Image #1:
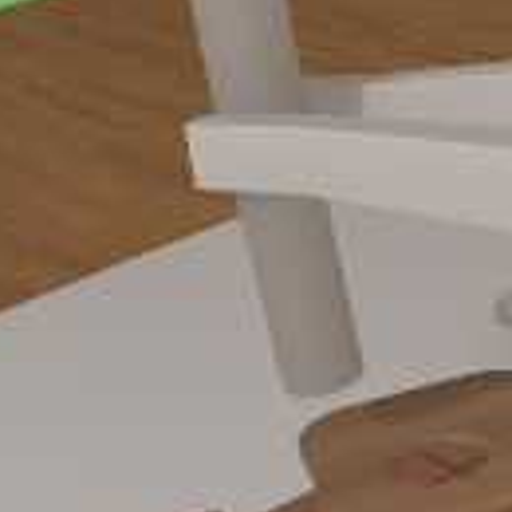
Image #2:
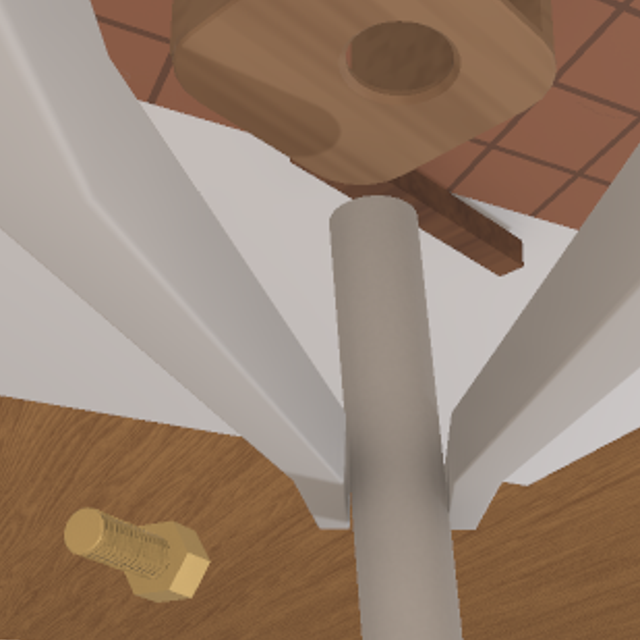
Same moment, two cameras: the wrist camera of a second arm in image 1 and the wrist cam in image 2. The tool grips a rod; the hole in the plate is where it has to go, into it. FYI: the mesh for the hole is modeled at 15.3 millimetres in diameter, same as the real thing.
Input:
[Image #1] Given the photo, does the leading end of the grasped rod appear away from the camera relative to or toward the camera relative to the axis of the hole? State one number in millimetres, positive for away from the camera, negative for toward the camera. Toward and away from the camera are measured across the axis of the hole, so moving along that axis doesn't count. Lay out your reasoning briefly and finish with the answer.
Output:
Image #1: tip at (323, 375), hole at (441, 458)
Image #2: tip at (373, 221), hole at (399, 65)
Let g be the gap along the axis, d the offset away from image #1's camera, and s the offset to the right in image #1
s ≈ -16.5 mm
In image #1 it looks 16.7 mm out along the axis: 0.89 g + 0.46 d + 0.02 s = 16.7
In image #2 it looks -4.6 mm across the axis (right is positive): -0.85 d - 0.52 s = -4.6
Solving: g = 11.1 mm, d = 15.5 mm
=> 15.5

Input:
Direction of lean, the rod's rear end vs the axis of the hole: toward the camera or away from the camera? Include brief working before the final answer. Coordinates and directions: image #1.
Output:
If it were straight, the rod would be seen about 66° from end-on
It's seen about 62° from end-on
Its rear end leans 66 - 62 = 4° toward the camera, so its tip points away from the camera
=> toward

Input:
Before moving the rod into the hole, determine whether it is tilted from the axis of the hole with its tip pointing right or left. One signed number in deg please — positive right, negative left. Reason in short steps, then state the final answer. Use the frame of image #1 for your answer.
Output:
Tip at (323, 375)
50 mm back along its center line: (258, 92)
If it were straight, that would be at (270, 83)
The difference has a component of 13.3 px left
At about 6.55 px/mm, that's 13.3 / 6.55 = 2.0 mm
Its rear end leans asin(2.0 / 50) = 2° that way, so its tip points right
=> 2

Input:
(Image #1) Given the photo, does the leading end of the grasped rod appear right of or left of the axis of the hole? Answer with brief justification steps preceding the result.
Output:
Tip at (323, 375), hole at (441, 458)
Gap along the axis ≈ 11.1 mm
Pushed straight in, it lands at (335, 435)
Its miss has a component of 100.5 px left
Scale that way ≈ 6.1 px/mm
Offset = 100.5 / 6.1 = 16.5 mm
=> left
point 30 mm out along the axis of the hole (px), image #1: (413, 285)
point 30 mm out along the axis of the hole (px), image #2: (403, 253)
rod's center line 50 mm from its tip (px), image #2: (401, 525)
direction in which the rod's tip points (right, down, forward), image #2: [-0.10, -0.95, 0.30]
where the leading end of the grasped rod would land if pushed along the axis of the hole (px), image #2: (372, 160)
